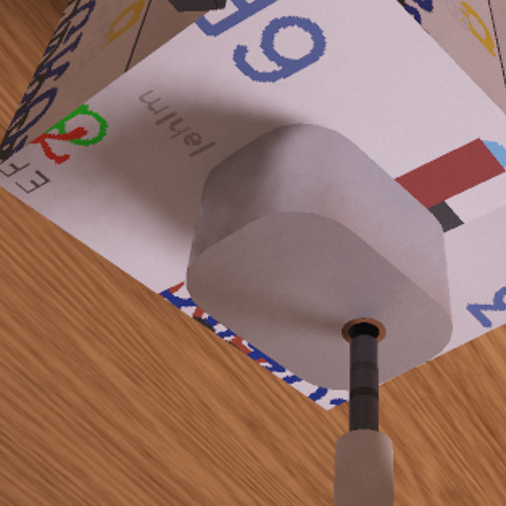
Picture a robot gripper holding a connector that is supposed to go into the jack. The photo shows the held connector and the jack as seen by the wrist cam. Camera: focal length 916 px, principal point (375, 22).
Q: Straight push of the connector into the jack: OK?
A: Yes. It's lined up and straight, so guide it straight in.

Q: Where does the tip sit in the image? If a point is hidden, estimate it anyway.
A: (363, 340)

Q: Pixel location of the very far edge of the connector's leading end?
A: (363, 346)

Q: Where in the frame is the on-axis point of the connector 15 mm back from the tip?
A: (363, 454)

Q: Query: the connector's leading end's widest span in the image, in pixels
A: 19

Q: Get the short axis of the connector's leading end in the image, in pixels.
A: 12

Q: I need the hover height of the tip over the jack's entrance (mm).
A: 1.1

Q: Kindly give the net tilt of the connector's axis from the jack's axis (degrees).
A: 0
